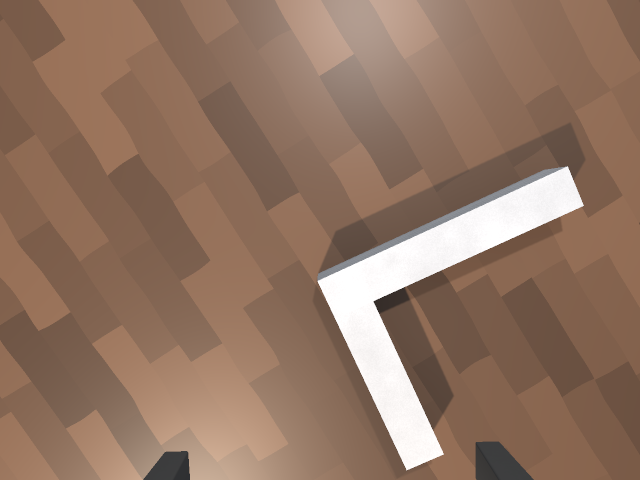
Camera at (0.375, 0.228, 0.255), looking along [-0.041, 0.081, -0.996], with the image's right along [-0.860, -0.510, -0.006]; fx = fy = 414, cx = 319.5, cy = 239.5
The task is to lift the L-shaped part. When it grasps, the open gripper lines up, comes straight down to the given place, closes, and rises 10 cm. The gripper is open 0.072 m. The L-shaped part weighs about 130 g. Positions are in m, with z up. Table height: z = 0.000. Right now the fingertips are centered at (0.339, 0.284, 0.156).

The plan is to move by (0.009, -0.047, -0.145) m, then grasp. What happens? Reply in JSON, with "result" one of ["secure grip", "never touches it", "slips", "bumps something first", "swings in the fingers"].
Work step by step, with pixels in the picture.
Open fingertips: (293, 241) and (415, 236)
Their height above the table: 0.011 m
Way in: a finger hits the L-shaped part at (420, 246).
Answer: {"result": "bumps something first"}

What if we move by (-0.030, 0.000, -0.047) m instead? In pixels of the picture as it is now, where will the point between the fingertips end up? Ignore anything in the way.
(398, 424)
